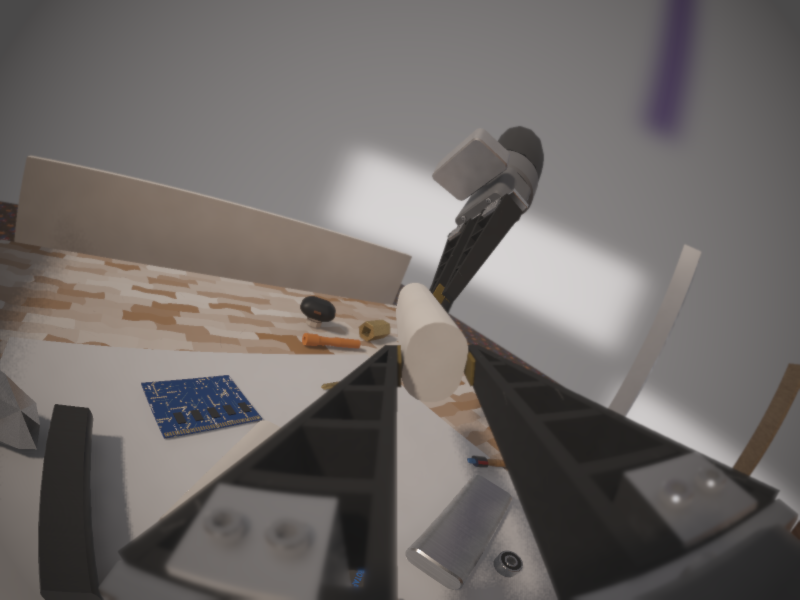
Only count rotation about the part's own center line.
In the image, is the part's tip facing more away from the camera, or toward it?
Away

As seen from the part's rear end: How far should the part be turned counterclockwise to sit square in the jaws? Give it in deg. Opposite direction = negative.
11
